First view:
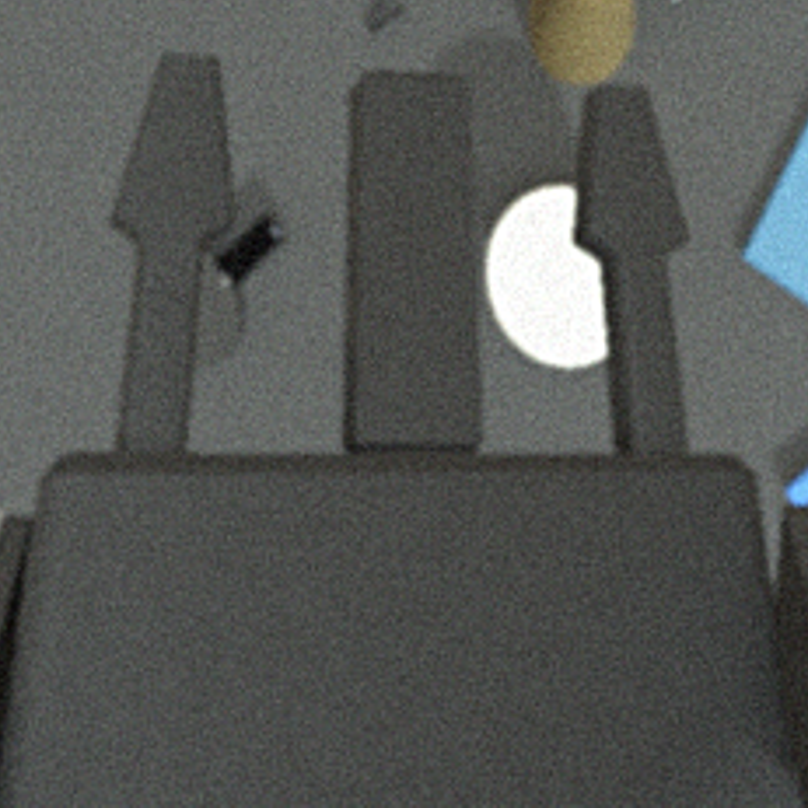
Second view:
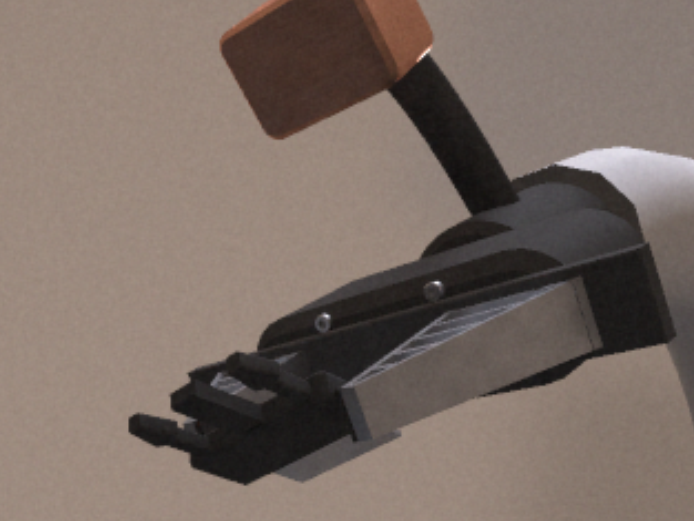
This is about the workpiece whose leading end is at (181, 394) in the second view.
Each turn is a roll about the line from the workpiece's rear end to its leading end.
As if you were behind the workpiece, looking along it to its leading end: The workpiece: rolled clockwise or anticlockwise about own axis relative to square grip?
Clockwise
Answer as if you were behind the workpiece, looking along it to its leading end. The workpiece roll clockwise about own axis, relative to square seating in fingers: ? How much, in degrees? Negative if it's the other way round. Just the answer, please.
15
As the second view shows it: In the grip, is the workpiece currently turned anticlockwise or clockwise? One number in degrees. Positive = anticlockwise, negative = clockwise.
15
